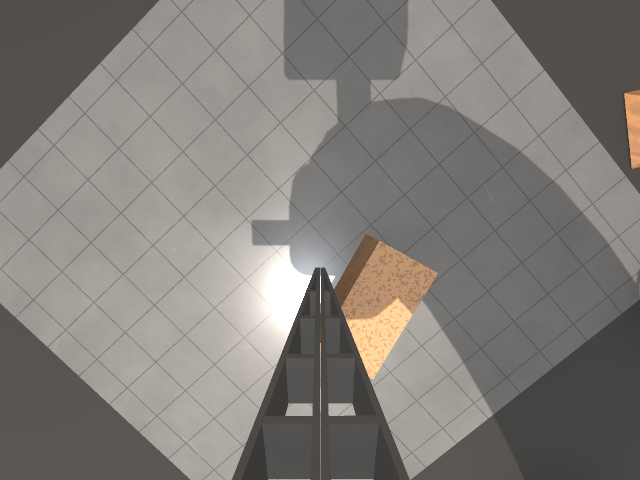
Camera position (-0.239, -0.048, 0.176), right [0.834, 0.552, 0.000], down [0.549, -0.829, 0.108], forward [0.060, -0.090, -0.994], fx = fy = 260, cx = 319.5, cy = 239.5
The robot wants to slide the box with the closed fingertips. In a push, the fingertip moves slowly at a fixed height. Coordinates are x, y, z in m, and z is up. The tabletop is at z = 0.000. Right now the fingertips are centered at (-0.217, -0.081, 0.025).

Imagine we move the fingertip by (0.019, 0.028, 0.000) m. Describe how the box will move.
It slides, and turns clockwise by about 25° (seen from above).

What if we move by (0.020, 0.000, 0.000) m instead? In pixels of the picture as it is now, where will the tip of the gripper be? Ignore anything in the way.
(348, 298)

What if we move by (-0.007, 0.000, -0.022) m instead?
(311, 265)

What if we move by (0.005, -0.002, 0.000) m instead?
(324, 287)

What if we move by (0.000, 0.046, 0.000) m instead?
(363, 215)
